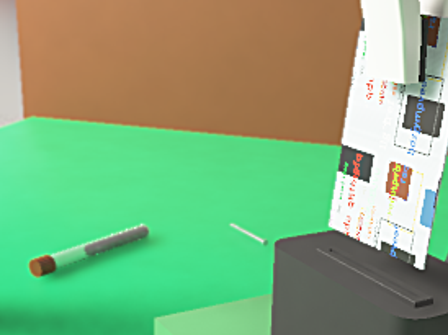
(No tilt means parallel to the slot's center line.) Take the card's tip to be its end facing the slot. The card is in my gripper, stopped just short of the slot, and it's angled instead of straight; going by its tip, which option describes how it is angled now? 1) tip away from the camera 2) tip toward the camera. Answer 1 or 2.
2
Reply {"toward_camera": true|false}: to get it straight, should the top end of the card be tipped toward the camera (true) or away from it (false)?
{"toward_camera": true}
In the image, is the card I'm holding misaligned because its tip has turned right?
No
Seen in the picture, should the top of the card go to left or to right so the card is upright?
left
